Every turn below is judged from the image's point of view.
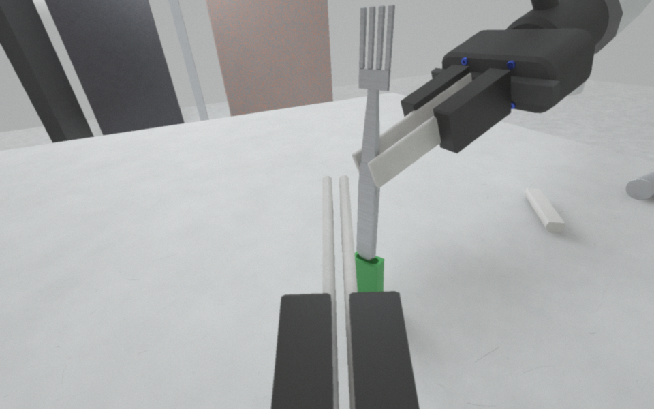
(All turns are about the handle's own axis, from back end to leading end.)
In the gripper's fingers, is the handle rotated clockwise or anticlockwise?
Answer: Anticlockwise
